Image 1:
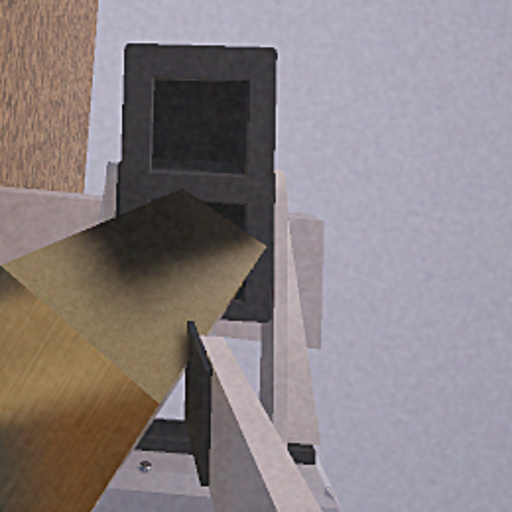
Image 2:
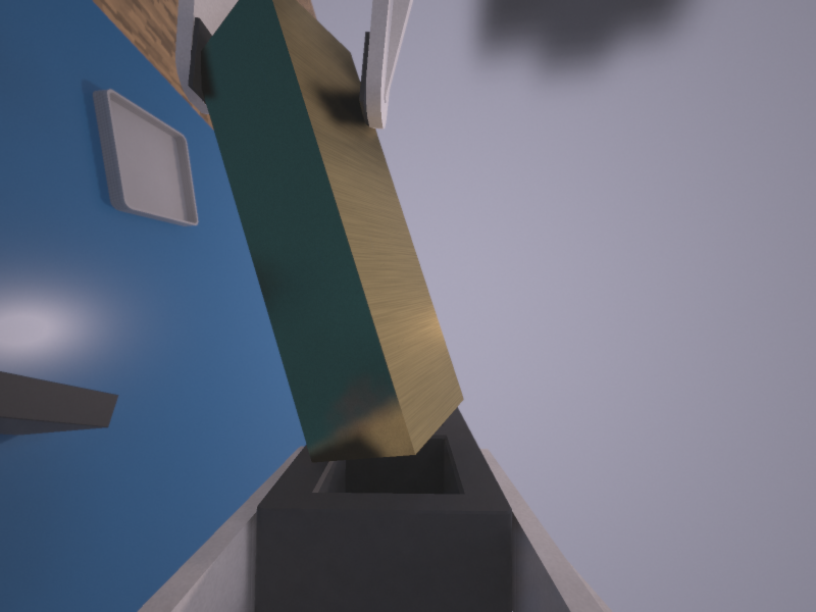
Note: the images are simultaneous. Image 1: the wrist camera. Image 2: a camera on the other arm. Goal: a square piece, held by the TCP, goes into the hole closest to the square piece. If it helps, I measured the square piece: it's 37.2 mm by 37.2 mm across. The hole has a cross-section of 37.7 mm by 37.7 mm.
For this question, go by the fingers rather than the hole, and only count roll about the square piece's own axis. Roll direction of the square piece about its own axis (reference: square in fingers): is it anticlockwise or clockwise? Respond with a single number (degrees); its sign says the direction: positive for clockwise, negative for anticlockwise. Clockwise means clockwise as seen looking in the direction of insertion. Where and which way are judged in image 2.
+29.9

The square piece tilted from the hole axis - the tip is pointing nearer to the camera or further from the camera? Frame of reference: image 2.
Nearer

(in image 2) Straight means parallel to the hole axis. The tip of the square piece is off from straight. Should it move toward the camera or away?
away

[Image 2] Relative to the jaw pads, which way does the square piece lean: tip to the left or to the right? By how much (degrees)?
Right, 22.8 degrees

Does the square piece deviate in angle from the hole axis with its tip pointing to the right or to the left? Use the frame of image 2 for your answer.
Right

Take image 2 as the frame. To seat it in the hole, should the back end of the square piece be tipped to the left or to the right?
right

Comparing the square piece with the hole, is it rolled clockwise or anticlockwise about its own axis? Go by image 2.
Clockwise
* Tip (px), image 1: [198, 256]
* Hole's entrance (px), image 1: [196, 249]
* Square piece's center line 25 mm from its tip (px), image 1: [181, 271]
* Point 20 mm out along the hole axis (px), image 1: [200, 264]
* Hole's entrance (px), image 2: [392, 458]
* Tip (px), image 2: [393, 428]
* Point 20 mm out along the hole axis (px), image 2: [393, 395]
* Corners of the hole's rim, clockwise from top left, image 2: [346, 435], [444, 436], [460, 492], [317, 490]
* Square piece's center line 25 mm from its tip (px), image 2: [370, 354]
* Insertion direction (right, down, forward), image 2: [-0.01, 1.00, -0.03]
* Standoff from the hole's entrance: 9 mm
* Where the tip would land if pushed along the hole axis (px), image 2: [393, 458]
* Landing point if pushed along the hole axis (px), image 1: [196, 249]
